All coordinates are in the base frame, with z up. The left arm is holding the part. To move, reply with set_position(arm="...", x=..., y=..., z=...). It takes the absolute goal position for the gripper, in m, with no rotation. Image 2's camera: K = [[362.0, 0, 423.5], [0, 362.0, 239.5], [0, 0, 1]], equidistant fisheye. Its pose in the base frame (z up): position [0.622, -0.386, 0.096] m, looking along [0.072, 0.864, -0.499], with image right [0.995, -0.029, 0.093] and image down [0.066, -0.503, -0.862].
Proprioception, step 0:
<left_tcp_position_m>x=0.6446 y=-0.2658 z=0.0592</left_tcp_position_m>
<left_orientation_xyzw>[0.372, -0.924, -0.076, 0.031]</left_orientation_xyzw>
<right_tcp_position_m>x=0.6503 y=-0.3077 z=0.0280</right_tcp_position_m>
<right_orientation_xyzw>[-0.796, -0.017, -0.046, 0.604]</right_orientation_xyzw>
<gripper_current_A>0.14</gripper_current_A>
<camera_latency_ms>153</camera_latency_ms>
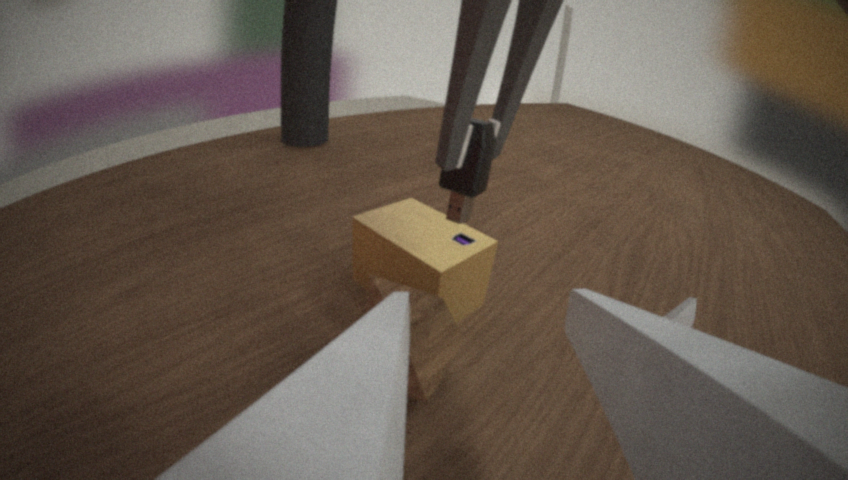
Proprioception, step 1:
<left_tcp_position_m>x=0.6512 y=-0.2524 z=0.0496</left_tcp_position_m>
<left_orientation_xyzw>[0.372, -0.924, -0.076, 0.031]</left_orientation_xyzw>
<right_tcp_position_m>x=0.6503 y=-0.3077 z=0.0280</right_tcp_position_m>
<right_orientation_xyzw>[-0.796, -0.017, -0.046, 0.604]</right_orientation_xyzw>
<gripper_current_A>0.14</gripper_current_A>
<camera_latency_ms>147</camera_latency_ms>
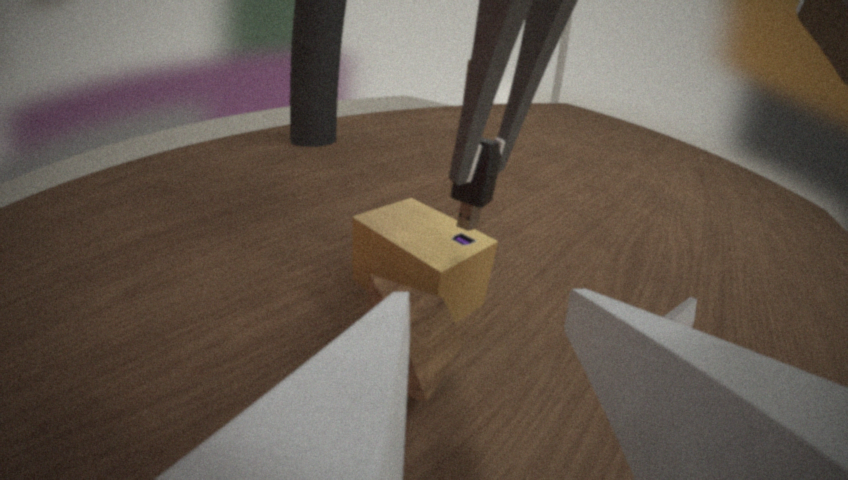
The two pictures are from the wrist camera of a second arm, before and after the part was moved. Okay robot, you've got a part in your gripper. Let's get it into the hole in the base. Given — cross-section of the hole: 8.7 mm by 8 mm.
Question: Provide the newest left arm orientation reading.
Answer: [0.372, -0.924, -0.076, 0.031]

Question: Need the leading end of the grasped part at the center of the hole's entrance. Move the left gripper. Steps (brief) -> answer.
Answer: Now at x=0.6512 y=-0.2524 z=0.0496
Move by x=0.0007 y=0.0044 z=-0.0088
x: 0.6512 + 0.0007 = 0.6519
y: -0.2524 + 0.0044 = -0.2480
z: 0.0496 - 0.0088 = 0.0408
=> set_position(arm="left", x=0.6519, y=-0.2480, z=0.0408)

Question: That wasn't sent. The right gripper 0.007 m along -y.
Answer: set_position(arm="right", x=0.6503, y=-0.3147, z=0.0280)
